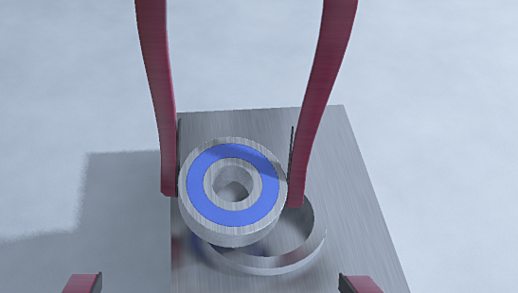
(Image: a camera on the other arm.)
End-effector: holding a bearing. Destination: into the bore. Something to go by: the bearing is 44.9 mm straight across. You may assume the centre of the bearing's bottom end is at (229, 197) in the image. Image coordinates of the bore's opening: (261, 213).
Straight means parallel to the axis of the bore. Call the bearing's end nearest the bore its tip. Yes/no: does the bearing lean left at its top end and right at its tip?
no
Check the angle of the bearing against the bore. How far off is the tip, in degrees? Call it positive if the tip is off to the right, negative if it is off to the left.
-5°
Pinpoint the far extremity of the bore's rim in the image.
(263, 175)
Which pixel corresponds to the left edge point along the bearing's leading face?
(178, 193)
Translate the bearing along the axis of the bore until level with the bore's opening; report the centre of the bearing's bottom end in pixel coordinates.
(229, 211)
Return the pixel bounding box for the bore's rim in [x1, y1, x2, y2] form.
[210, 175, 314, 256]
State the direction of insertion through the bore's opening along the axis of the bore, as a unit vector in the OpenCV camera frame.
[0.04, 0.70, 0.72]
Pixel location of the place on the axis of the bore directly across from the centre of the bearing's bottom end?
(263, 200)
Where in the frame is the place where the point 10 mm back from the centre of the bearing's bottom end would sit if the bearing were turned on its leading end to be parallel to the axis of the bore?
(230, 182)
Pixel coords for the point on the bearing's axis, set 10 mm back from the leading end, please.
(231, 188)
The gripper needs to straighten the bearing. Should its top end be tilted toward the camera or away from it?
away
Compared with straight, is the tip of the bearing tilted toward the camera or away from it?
The tip is tilted 15° away from the camera.
